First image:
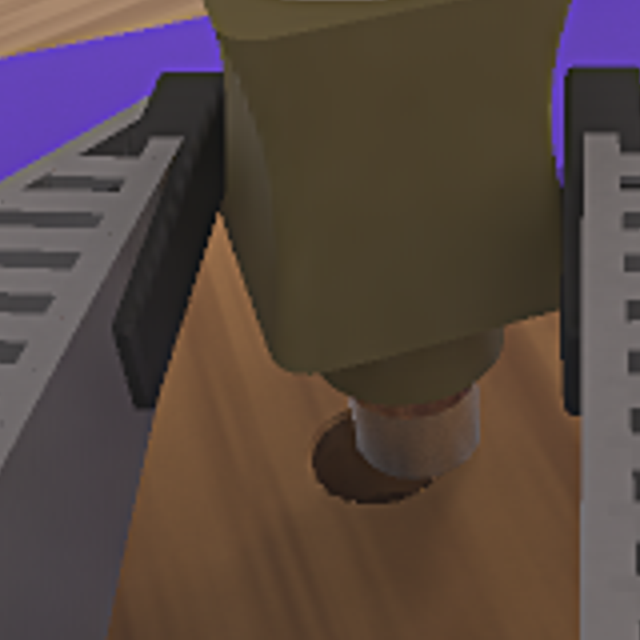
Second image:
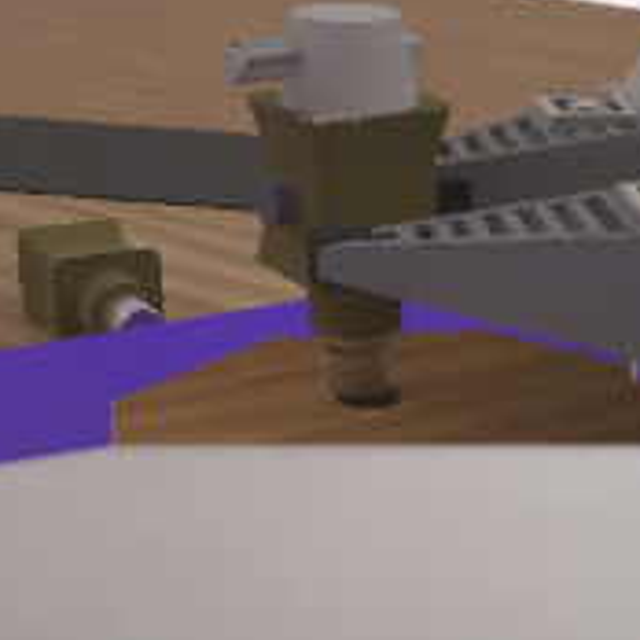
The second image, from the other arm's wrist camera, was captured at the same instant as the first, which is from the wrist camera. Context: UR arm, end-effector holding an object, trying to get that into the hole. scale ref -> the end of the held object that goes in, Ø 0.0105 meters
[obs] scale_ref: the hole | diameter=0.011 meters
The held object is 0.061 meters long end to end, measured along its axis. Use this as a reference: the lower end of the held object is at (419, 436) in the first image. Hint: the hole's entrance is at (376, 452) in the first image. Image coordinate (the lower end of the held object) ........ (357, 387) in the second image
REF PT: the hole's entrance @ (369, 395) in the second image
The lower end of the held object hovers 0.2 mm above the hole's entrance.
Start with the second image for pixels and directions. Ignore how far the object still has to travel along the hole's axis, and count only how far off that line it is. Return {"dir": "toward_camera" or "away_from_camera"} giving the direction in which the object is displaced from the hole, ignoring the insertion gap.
{"dir": "away_from_camera"}

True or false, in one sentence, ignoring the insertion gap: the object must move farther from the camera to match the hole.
False, it must not move farther from the camera.

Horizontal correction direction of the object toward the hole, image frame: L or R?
R

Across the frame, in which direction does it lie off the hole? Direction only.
left
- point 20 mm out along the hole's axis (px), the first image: (347, 269)
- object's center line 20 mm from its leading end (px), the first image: (395, 251)
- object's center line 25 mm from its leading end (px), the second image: (352, 241)
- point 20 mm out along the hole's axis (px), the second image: (368, 279)
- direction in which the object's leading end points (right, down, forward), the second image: [-0.03, 0.89, 0.46]
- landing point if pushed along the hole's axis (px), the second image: (357, 388)
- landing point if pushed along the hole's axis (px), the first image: (419, 438)

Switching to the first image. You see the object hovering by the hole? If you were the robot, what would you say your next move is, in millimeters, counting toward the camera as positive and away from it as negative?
+1.0 mm
